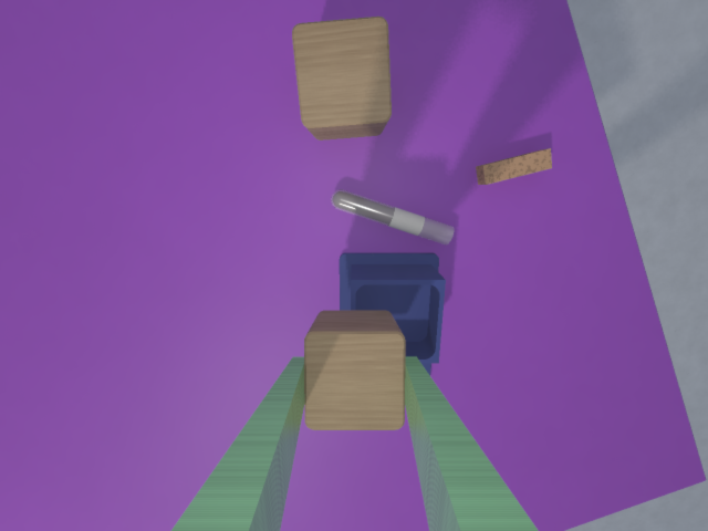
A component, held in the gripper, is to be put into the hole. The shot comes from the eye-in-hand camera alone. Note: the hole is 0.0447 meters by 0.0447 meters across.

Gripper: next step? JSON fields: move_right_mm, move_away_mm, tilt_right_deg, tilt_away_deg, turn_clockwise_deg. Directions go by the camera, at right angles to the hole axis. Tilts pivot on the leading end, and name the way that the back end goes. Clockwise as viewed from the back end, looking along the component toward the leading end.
{"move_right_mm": 23.9, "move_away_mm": -6.7, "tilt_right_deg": -2, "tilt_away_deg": 13, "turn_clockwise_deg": 0}
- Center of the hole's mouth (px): (396, 323)
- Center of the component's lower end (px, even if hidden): (354, 347)
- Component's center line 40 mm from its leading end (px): (354, 380)
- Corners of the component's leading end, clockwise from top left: (318, 311), (390, 311), (390, 382), (319, 382)
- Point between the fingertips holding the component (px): (354, 369)
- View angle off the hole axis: 28.0°
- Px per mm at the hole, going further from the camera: 1.7
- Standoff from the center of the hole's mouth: 7.3 mm
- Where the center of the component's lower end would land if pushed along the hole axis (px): (354, 340)
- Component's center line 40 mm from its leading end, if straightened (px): (354, 401)
